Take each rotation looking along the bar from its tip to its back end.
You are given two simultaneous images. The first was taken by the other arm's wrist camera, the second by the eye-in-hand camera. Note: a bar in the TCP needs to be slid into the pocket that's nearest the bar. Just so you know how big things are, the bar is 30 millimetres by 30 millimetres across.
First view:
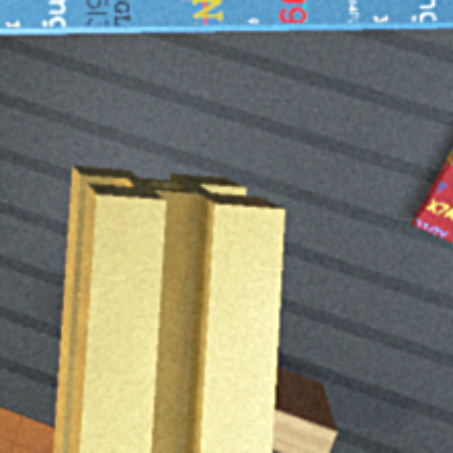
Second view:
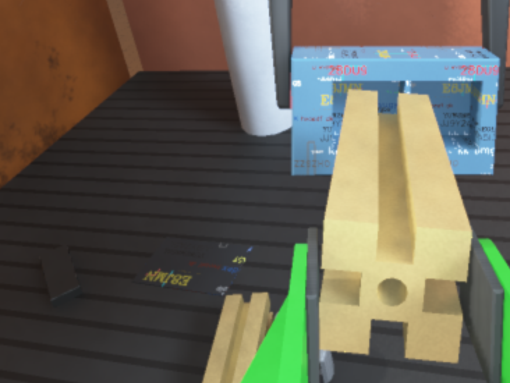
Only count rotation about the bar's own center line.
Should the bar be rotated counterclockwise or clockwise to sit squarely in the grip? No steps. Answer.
clockwise
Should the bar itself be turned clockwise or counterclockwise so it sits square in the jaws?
clockwise
